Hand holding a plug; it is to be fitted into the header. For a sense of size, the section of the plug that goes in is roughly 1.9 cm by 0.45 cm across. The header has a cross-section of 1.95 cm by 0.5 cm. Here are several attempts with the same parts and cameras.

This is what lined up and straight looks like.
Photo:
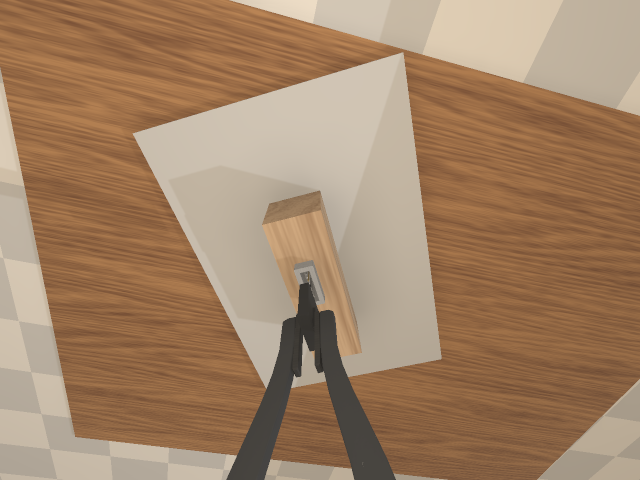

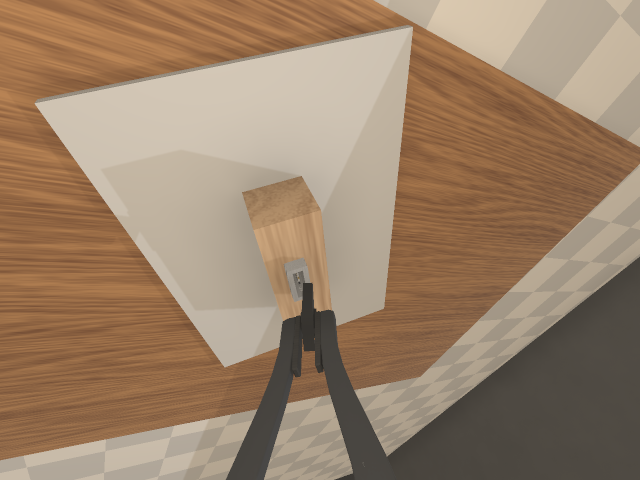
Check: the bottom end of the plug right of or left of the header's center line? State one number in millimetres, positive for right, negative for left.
1
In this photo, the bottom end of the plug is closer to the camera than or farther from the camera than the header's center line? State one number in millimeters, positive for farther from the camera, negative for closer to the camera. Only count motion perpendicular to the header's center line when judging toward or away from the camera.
6
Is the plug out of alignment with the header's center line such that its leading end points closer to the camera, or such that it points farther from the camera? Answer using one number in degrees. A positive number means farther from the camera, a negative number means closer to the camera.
19.8
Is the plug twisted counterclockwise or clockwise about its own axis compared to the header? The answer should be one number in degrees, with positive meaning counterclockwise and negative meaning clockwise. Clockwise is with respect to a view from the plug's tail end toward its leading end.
-5.7
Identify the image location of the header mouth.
(300, 284)
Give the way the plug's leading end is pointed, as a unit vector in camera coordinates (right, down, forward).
[-0.01, -0.47, 0.88]
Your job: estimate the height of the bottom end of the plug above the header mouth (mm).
5 mm

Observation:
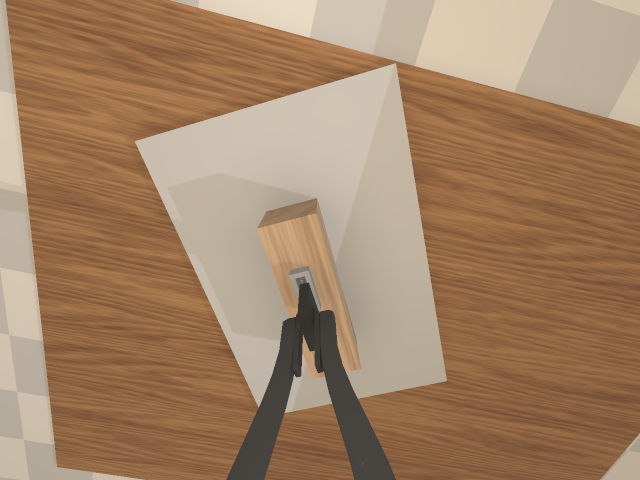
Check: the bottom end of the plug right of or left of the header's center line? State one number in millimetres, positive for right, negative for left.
2
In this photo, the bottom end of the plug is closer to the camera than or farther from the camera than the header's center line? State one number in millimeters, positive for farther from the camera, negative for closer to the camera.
0
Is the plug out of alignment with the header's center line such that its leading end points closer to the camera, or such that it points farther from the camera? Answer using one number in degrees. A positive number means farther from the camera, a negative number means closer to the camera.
-6.0
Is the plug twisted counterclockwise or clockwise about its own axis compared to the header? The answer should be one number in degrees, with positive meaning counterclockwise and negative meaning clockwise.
-0.1
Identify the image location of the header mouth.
(305, 294)
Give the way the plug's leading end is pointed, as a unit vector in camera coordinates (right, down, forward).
[-0.01, -0.47, 0.88]
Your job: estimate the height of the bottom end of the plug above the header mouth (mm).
4 mm

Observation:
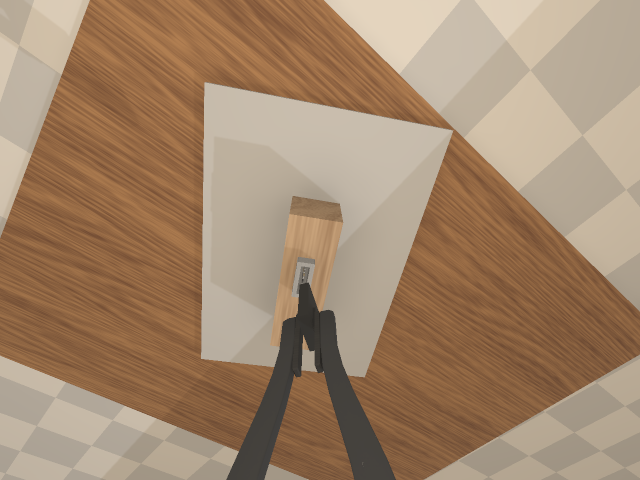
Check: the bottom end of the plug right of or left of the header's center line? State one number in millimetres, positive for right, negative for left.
4
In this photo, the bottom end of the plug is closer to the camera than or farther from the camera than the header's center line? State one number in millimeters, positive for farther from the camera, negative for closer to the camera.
-9
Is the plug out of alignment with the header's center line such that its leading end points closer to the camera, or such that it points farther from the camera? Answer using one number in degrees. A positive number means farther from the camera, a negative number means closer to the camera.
0.0
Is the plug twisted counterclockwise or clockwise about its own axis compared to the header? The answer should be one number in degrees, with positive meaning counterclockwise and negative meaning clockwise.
25.2
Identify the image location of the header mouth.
(302, 280)
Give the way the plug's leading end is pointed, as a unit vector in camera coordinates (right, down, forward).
[-0.01, -0.47, 0.88]
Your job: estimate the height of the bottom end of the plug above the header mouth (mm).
26 mm
